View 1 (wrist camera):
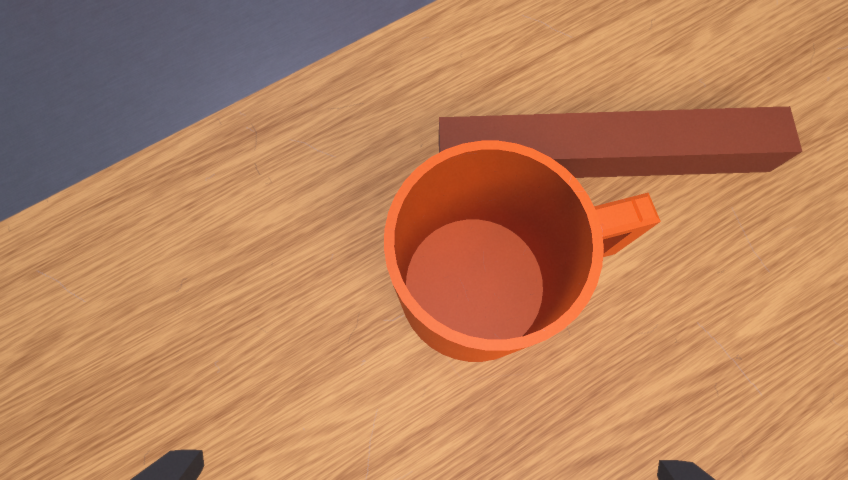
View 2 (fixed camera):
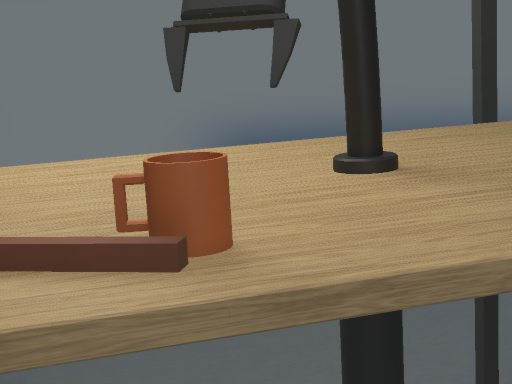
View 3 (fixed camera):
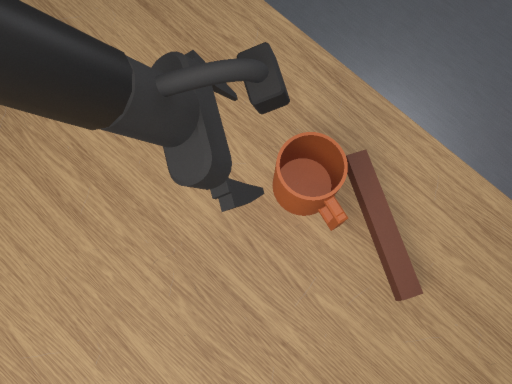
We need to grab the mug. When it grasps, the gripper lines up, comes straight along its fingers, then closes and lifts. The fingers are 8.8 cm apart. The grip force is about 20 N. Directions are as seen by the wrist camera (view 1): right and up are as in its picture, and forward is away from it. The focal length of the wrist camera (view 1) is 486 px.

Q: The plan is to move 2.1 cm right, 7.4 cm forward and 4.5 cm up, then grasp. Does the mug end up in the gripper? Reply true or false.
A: true

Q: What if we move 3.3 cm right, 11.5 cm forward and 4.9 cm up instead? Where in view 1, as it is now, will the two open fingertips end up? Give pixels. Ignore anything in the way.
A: (399, 224) and (605, 227)

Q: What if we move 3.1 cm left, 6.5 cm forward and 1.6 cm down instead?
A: (199, 417) and (466, 422)

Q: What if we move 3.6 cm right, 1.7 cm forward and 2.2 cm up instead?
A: (392, 330) and (780, 337)

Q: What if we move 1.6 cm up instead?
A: (203, 374) and (658, 382)

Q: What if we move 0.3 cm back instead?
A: (196, 464) and (665, 474)

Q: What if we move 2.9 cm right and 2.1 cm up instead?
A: (354, 352) and (811, 360)
